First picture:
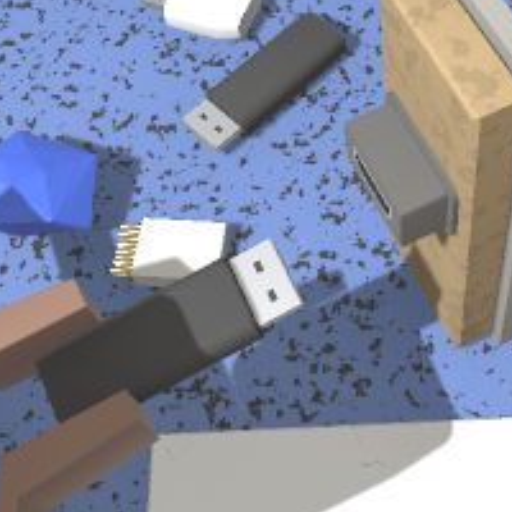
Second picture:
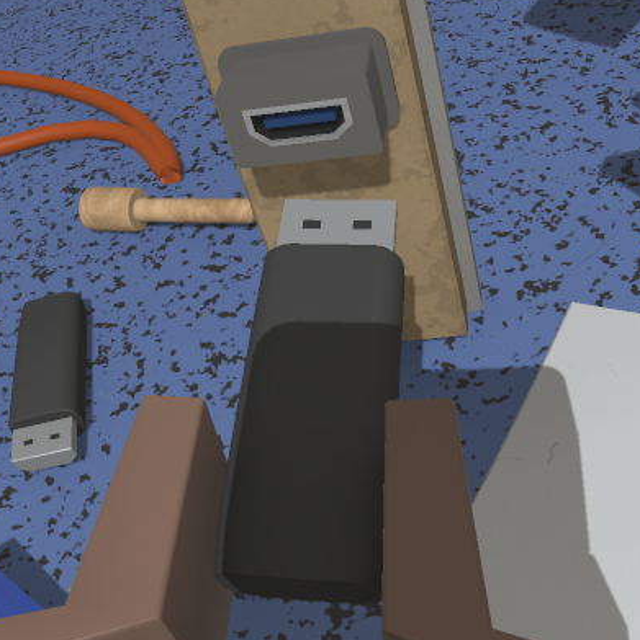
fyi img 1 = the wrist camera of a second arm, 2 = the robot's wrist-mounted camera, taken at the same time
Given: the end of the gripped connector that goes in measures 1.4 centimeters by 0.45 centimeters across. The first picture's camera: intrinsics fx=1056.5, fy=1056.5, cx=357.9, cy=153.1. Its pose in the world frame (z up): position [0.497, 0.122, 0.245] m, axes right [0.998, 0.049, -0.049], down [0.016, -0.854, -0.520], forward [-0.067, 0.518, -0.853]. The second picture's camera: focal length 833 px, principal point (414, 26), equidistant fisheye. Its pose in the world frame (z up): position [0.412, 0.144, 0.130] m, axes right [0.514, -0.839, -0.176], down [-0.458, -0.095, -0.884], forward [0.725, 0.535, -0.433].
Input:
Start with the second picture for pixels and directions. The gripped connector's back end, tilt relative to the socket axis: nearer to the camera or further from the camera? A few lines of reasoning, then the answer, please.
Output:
If it were straight, the gripped connector would be seen about 40° from end-on
It's seen about 50° from end-on
Its back end leans 50 - 40 = 10° further from the camera, so its tip points nearer to the camera
Answer: Further
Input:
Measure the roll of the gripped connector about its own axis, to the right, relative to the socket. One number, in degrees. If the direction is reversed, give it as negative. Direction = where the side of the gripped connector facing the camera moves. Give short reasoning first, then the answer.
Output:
Across its tip, its midline runs from (288, 209) to (397, 210)
Matched to the socket, that would run from (289, 214) to (396, 205)
So it's rolled about 8° to the right
Answer: 8
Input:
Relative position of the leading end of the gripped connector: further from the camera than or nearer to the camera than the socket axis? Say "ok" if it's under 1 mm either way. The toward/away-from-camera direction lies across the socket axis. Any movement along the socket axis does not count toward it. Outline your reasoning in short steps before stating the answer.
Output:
The second picture: tip at (342, 209), socket at (298, 123)
The first picture: tip at (288, 272), socket at (372, 185)
Let g be the gap along the axis, d the offset away from the second picture's camera, and s the offset to the right in the second picture
s ≈ 8.5 mm
In the second picture it looks 9.1 mm out along the axis: 0.57 g + 0.82 d - 0.05 s = 9.1
In the first picture it looks 21.0 mm out along the axis: 0.98 g + 0.19 d - 0.01 s = 21.0
Solving: g = 22.3 mm, d = -3.9 mm
Answer: Nearer
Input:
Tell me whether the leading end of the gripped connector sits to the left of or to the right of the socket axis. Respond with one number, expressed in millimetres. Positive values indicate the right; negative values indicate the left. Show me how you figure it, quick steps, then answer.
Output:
Tip at (342, 209), socket at (298, 123)
Gap along the axis ≈ 22.3 mm
Pushed straight in, it lands at (358, 115)
Its miss has a component of 56.6 px to the right
Scale that way ≈ 6.67 px/mm
Offset = 56.6 / 6.67 = 8.5 mm
Answer: 8.5
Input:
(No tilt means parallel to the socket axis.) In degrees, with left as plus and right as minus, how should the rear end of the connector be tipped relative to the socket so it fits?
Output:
+3°
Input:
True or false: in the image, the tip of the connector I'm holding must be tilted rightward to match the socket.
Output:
True
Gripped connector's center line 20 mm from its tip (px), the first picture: (193, 323)
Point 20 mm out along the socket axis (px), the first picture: (279, 228)
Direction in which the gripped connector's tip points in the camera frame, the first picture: [0.88, -0.47, 0.02]
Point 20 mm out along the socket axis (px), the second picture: (275, 206)
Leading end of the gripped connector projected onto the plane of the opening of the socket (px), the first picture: (394, 222)
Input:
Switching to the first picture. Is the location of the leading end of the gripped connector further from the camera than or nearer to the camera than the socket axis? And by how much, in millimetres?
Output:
Nearer, 4.3 mm
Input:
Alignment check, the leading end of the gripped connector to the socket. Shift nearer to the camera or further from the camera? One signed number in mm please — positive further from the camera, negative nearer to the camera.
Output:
4.3
